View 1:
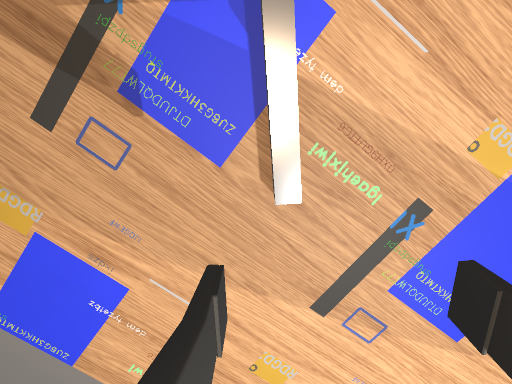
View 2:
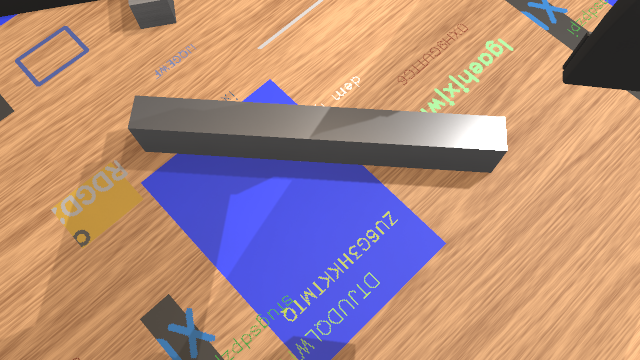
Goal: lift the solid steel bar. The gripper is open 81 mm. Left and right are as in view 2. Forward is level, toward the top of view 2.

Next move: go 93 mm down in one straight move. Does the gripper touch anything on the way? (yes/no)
no
